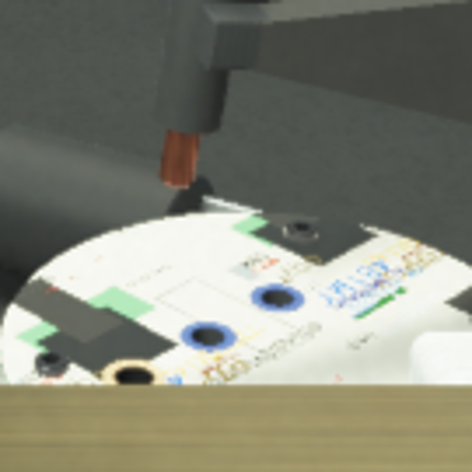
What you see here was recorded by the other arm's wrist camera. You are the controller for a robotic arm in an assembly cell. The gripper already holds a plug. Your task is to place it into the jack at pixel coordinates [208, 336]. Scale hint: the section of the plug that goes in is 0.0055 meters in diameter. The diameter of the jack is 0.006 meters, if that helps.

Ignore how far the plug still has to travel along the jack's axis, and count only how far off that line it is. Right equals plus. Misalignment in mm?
-6.6 mm

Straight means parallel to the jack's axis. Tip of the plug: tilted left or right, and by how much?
Left by 6°

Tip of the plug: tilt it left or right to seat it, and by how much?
Right by 6°

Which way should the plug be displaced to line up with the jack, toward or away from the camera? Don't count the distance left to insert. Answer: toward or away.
away

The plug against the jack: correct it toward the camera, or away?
away

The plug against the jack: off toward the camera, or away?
toward the camera
